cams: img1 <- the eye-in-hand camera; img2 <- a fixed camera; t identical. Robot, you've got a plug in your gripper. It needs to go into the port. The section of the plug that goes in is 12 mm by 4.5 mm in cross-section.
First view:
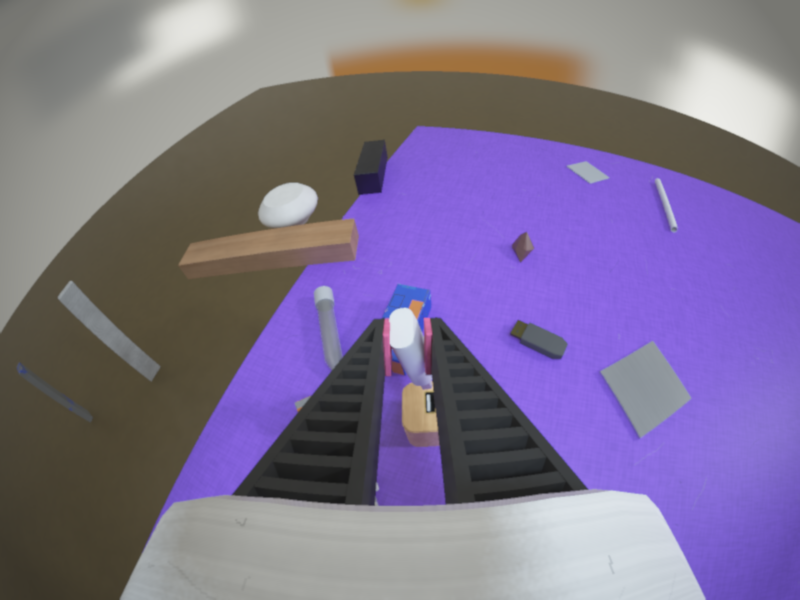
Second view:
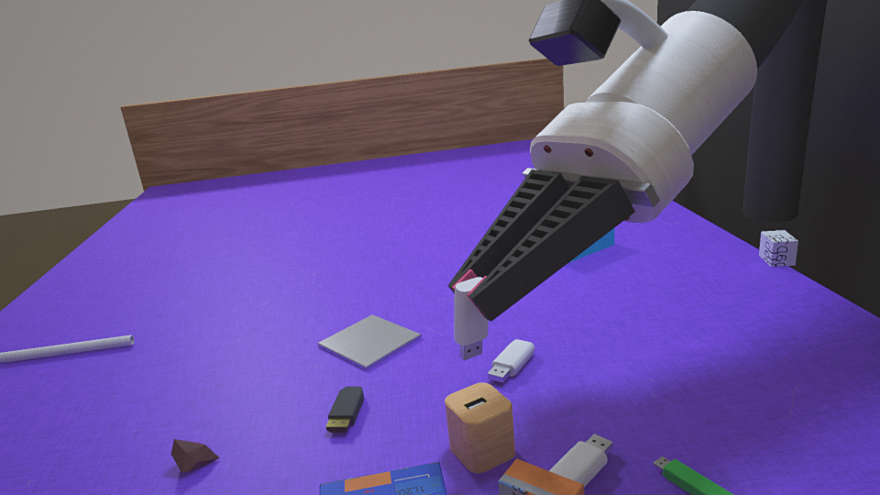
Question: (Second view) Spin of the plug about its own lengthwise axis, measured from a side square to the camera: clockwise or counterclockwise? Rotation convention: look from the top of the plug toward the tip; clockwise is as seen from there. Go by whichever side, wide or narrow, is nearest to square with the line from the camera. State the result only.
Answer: Counterclockwise
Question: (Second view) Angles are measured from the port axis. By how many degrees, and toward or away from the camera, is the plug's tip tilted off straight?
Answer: 8 degrees, away from the camera.
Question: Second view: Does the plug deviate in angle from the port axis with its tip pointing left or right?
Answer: Left
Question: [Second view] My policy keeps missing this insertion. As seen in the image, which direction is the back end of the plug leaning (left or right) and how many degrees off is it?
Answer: Right, 5 degrees
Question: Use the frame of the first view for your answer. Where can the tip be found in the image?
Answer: [426, 378]
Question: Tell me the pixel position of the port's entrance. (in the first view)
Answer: [430, 402]
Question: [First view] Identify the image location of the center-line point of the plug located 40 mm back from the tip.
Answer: [405, 335]
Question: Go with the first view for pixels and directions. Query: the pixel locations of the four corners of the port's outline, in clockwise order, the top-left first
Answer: [425, 392], [434, 391], [435, 412], [425, 413]
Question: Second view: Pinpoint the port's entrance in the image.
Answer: [475, 403]
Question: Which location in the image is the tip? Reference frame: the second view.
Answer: [471, 355]
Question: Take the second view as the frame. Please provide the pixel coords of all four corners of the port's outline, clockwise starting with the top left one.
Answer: [463, 405], [482, 397], [487, 401], [468, 409]
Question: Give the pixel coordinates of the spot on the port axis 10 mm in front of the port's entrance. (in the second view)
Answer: [474, 388]
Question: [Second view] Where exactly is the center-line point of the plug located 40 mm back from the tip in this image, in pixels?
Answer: [471, 293]
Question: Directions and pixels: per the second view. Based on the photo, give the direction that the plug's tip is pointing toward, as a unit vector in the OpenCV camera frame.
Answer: [0.01, 0.88, 0.48]
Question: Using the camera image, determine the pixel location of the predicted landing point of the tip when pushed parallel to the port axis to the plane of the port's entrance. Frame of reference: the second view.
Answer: [475, 403]
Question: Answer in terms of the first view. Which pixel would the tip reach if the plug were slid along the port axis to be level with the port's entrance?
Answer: [429, 401]
